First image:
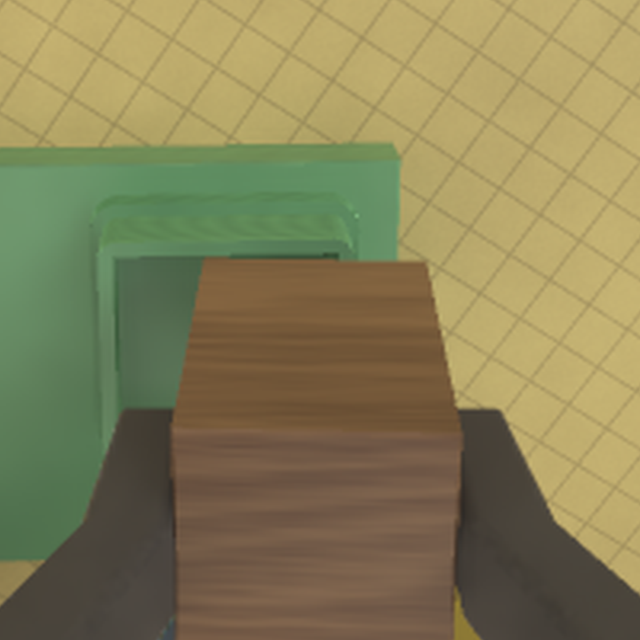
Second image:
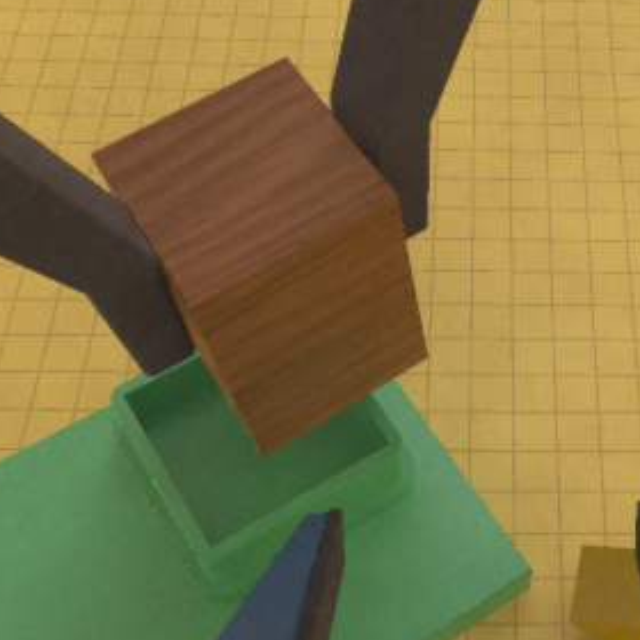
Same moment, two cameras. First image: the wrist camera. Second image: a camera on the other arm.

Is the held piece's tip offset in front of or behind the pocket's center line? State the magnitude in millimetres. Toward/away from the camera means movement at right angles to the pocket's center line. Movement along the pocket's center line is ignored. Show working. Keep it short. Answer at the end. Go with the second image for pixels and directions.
The second image: tip at (302, 340), pocket at (255, 419)
The first image: tip at (314, 359), pocket at (226, 358)
Let g be the gap along the axis, d the offset away from the second image's camera, and s the offset to the right in the second image
s ≈ 10.5 mm
In the second image it looks 10.5 mm out along the axis: 0.49 g + 0.87 d - 0.04 s = 10.5
In the first image it looks 0.9 mm out along the axis: 0.45 g - 0.84 d + 0.29 s = 0.9
Solving: g = 9.1 mm, d = 7.4 mm
Answer: 7.4 mm behind

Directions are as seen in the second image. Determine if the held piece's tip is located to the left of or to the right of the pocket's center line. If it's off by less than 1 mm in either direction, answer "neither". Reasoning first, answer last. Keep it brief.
Tip at (302, 340), pocket at (255, 419)
Gap along the axis ≈ 9.1 mm
Pushed straight in, it lands at (307, 367)
Its miss has a component of 62.6 px to the right
Scale that way ≈ 5.94 px/mm
Offset = 62.6 / 5.94 = 10.5 mm
Answer: Right

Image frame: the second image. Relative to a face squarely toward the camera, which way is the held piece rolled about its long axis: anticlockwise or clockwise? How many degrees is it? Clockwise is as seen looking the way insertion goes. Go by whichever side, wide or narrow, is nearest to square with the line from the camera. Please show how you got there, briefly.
Across its tip, its midline runs from (222, 386) to (378, 295)
Square to the camera, that would run from (215, 372) to (386, 309)
So it's rolled about 12° anticlockwise
Answer: 12° anticlockwise

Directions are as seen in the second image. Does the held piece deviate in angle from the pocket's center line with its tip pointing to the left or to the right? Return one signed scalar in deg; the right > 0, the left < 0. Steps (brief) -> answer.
Tip at (302, 340)
30 mm back along its center line: (266, 242)
If it were straight, that would be at (281, 234)
The difference has a component of 16.5 px to the left
At about 6.85 px/mm, that's 16.5 / 6.85 = 2.4 mm
Its rear end leans asin(2.4 / 30) = 5° that way, so its tip points to the right
Answer: 5
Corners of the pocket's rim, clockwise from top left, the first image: (112, 257), (338, 253), (335, 455), (118, 460)
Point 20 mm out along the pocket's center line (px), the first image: (230, 426)
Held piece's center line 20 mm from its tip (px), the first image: (314, 431)
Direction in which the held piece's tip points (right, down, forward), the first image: [0.04, -0.25, 0.97]
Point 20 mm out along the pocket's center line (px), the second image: (238, 358)
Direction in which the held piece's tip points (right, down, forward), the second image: [0.01, 0.55, 0.84]
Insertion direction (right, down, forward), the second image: [-0.06, 0.59, 0.81]
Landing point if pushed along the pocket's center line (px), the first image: (308, 331)

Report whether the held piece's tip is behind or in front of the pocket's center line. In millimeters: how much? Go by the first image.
2.8 mm in front
